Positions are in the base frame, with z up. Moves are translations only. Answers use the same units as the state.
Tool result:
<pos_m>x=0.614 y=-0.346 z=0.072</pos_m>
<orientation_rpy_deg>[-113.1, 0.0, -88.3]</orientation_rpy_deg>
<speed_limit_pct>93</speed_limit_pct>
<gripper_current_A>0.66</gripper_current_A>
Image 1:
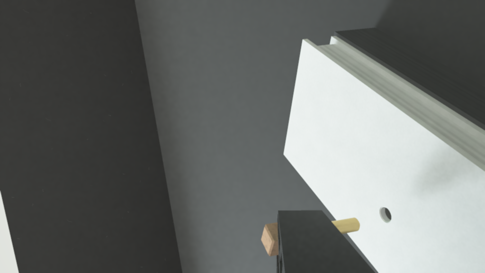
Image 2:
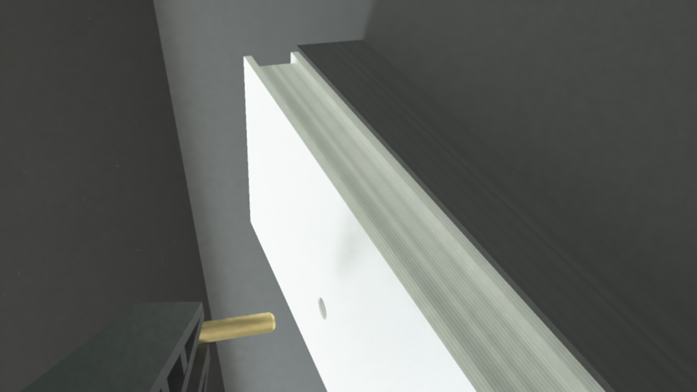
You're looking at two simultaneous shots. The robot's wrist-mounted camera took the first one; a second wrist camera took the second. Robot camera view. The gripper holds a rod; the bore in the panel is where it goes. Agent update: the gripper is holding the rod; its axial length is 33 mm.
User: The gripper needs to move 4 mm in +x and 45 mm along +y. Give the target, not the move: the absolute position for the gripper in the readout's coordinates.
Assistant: x=0.618 y=-0.301 z=0.072
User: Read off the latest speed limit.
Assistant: 93%
